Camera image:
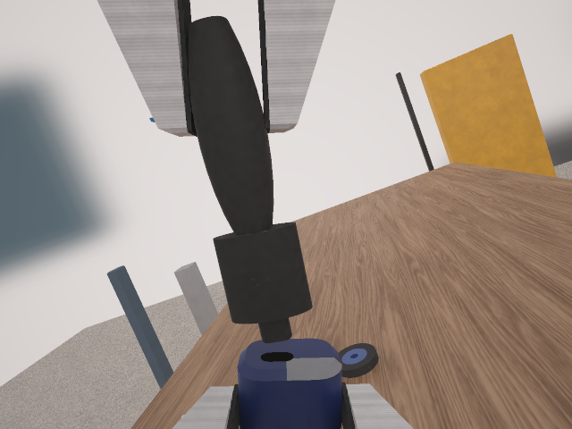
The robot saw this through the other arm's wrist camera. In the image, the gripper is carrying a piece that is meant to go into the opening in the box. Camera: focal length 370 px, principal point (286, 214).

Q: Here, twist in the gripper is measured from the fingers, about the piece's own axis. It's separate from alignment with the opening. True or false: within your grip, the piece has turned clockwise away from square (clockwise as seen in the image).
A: True
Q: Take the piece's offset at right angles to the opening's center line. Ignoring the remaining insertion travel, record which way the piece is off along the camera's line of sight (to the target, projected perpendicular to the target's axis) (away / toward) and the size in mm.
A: Toward, 3.7 mm
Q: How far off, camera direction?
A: 3.7 mm too close to the camera.
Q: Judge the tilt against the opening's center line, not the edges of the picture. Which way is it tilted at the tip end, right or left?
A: right
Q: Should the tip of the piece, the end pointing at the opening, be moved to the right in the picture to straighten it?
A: No
